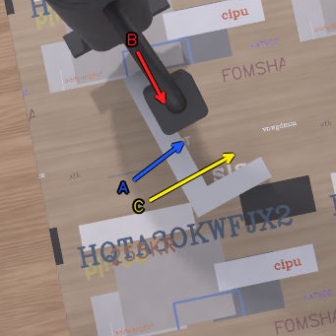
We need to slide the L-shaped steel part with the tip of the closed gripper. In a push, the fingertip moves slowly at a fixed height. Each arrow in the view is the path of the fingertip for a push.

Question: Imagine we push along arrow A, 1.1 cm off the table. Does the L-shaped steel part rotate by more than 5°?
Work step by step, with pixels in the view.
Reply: The push goes from (134, 179) to (181, 143).
In the view, it goes mostly right.
The center of mass is at (190, 154).
The push's line passes above the center of mass.
Pushing right, above the center of mass, turns it clockwise.
Answer: Yes
